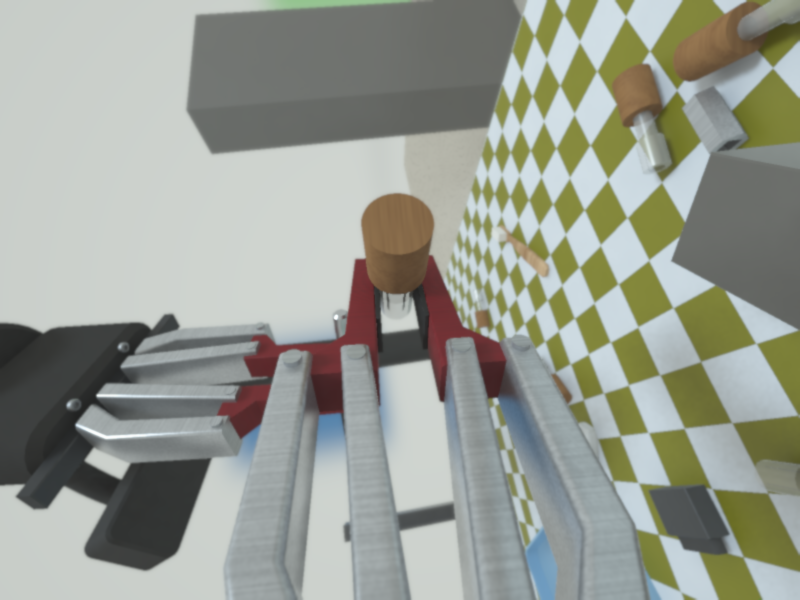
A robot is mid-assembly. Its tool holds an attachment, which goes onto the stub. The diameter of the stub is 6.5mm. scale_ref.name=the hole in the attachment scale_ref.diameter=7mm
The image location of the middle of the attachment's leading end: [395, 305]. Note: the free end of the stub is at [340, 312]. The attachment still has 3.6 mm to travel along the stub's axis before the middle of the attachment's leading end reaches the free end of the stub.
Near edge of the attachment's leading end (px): [397, 319]
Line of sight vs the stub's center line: 53 degrees
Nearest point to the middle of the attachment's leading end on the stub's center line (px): [339, 305]
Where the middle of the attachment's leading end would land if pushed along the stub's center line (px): [396, 312]

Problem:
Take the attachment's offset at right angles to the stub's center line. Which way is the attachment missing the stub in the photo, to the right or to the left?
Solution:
It's missing it to the right.

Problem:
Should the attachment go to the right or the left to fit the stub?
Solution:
It should go to the left.

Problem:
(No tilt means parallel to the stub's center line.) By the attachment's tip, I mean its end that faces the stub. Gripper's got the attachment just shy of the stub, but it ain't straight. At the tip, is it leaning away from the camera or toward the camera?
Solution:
Away

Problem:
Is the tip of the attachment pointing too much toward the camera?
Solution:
No

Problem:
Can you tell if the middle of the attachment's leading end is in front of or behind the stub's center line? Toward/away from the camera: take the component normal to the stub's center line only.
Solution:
In front

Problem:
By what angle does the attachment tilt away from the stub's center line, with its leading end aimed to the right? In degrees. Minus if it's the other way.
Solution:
2
